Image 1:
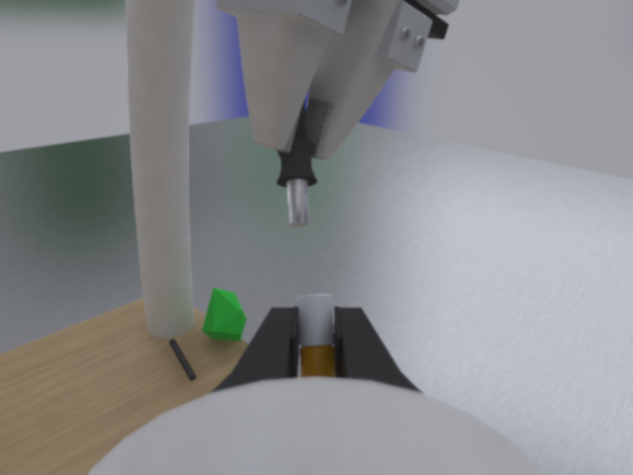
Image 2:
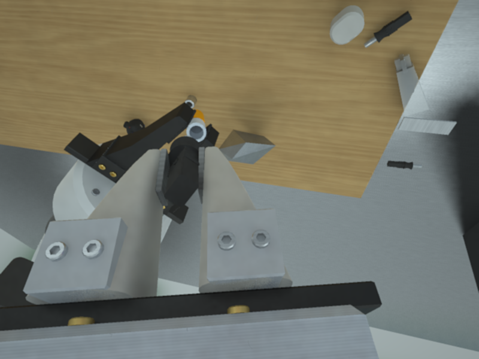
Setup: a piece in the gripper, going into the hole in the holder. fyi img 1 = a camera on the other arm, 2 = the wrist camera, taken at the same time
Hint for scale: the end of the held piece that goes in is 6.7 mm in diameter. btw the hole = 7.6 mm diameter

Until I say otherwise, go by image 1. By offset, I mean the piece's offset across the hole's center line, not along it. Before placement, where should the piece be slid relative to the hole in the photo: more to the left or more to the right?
It should be slid more to the right.
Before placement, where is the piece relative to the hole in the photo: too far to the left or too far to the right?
It's too far to the left.
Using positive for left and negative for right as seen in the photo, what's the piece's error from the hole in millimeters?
+4 mm
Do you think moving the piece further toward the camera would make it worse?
Yes
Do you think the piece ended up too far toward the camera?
Yes
